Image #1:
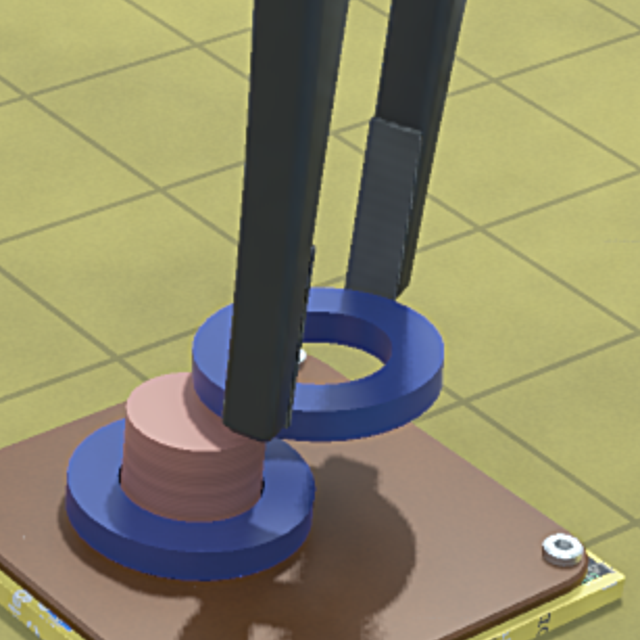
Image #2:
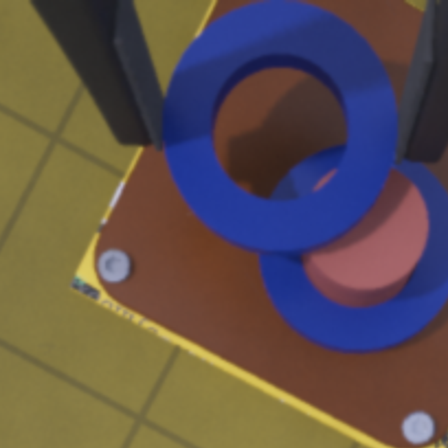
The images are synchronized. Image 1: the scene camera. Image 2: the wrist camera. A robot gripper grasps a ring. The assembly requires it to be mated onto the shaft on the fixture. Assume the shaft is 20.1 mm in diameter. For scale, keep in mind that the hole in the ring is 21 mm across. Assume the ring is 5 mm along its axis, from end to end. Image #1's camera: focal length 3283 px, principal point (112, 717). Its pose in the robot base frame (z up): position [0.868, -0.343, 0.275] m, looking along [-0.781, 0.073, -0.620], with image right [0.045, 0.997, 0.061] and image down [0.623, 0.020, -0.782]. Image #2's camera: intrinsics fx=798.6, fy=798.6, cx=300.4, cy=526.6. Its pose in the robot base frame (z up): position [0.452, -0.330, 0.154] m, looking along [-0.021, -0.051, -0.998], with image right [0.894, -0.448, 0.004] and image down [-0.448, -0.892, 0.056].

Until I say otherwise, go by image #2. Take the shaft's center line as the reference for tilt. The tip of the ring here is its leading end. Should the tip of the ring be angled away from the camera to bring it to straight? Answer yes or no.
no
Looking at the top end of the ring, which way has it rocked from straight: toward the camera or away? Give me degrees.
Toward the camera, 5°
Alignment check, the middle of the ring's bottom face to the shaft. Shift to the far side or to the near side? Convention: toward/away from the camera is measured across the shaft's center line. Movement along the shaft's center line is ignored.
Near side
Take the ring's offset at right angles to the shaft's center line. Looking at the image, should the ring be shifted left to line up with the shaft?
No
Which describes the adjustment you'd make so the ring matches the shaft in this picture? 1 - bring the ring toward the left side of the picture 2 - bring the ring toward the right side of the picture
2
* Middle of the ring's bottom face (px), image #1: (317, 379)
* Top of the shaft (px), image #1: (197, 411)
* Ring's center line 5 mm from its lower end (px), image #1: (318, 348)
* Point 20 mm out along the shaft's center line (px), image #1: (208, 288)
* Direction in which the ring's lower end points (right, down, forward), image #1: [0.02, 0.81, 0.58]
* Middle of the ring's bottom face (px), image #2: (280, 139)
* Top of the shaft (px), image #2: (365, 225)
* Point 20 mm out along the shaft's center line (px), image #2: (377, 178)
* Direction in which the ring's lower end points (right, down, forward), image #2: [0.01, -0.15, 0.99]
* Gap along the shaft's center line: 1.8 mm
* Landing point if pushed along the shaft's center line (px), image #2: (281, 144)
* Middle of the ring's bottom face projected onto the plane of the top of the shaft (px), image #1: (316, 389)
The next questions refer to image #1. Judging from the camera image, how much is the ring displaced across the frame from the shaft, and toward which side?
16.4 mm toward the right
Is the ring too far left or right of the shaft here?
right
